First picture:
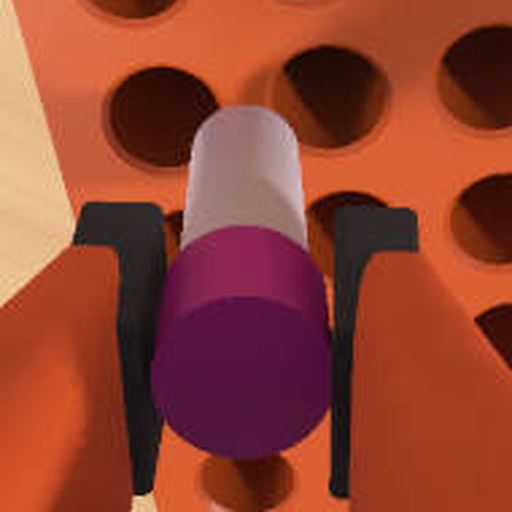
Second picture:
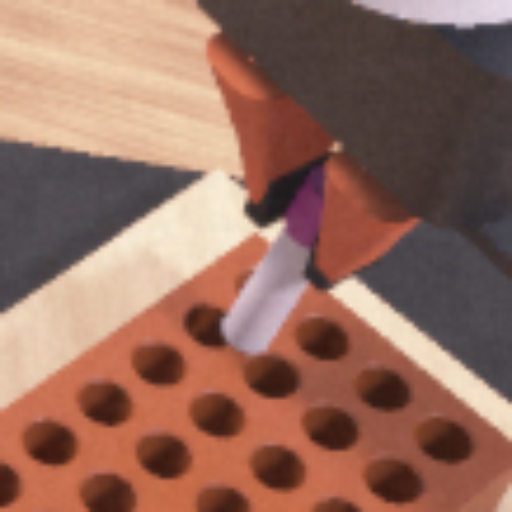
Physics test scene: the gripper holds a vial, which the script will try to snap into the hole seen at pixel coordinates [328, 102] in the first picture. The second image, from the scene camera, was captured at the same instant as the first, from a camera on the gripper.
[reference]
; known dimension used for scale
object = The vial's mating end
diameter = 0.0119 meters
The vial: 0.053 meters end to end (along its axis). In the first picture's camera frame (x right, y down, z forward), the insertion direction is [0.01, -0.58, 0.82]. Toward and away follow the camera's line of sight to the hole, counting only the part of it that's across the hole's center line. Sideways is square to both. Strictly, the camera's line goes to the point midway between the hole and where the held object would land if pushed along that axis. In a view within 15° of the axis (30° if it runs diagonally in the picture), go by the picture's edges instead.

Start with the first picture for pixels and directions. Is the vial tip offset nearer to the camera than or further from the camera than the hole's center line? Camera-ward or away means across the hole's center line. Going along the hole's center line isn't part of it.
Further
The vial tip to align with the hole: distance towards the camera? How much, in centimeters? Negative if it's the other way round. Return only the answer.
0.4
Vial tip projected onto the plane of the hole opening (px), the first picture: (248, 124)
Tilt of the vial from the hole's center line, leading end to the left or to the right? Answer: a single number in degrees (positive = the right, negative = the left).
-3
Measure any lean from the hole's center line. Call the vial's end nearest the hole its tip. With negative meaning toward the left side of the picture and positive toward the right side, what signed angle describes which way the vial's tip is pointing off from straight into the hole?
-3°
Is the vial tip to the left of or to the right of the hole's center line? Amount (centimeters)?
Left, 0.9 cm
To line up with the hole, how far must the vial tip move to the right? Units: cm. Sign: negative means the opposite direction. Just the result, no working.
0.9
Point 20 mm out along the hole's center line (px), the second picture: (292, 323)
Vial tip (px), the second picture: (244, 335)
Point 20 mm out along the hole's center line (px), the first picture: (327, 191)
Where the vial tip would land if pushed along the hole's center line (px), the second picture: (237, 353)
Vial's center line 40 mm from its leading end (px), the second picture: (314, 226)
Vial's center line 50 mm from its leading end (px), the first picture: (243, 362)
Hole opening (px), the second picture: (271, 374)
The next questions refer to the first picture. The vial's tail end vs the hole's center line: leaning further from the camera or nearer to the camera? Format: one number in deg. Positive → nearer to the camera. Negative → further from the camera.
10
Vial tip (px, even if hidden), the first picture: (245, 153)
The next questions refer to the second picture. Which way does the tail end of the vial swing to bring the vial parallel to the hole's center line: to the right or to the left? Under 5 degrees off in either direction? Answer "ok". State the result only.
Left
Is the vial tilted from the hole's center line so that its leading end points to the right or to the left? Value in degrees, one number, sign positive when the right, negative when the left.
-8
